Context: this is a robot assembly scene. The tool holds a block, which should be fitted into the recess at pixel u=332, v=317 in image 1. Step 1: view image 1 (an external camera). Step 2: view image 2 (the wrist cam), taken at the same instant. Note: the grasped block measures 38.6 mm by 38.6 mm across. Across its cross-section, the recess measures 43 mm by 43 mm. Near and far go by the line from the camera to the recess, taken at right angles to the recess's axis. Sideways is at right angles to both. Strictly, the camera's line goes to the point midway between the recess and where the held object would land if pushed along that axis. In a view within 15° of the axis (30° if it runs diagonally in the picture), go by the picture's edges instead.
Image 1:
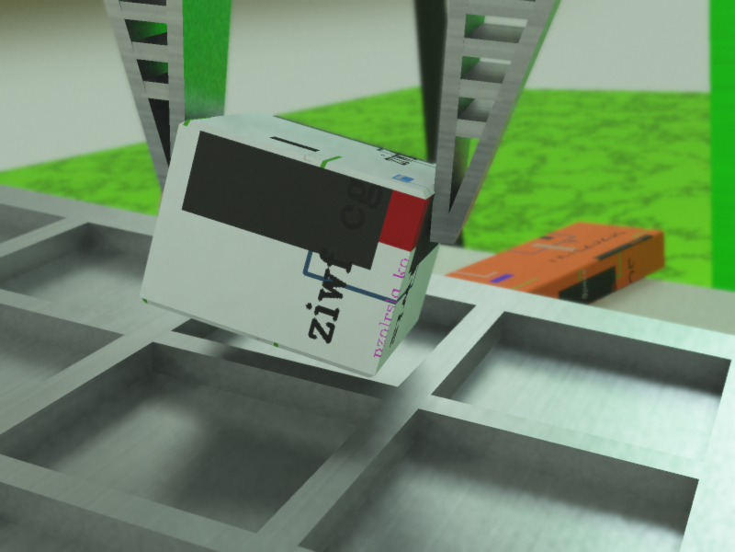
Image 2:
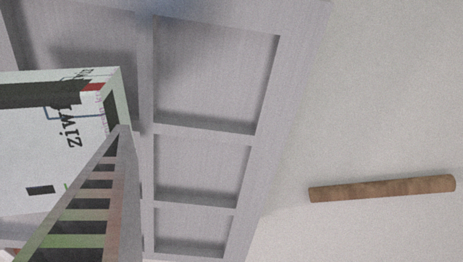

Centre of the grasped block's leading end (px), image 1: [288, 314]
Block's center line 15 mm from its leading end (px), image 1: [311, 230]
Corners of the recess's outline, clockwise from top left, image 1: [170, 330], [281, 263], [476, 305], [397, 386]
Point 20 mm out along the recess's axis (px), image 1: [339, 214]
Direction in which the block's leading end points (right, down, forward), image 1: [-0.26, 0.94, 0.23]
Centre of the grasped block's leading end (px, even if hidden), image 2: [77, 118]
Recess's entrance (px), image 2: [76, 63]
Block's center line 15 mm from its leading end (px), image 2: [62, 137]
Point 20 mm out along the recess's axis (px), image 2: [46, 88]
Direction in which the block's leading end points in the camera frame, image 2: [-0.16, -0.44, 0.88]
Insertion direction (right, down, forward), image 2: [0.00, -0.58, 0.82]
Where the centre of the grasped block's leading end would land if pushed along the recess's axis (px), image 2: [85, 109]
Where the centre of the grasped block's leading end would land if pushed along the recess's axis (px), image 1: [286, 353]
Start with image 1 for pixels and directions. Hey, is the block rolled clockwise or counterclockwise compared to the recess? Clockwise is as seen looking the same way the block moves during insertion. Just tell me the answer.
Counterclockwise
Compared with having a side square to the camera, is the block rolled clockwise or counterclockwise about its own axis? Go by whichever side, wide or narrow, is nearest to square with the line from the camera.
Clockwise
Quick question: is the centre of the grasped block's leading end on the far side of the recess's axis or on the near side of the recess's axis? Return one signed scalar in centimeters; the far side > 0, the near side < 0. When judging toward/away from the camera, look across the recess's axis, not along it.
-1.76
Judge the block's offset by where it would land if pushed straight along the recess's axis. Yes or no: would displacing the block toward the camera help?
No
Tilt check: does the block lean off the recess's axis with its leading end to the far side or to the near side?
Near side
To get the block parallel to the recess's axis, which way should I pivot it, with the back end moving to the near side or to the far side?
Near side
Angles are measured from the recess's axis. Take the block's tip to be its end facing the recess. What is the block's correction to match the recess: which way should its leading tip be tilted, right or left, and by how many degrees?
Right, 11 degrees
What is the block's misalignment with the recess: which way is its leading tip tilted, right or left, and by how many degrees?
Left, 11 degrees
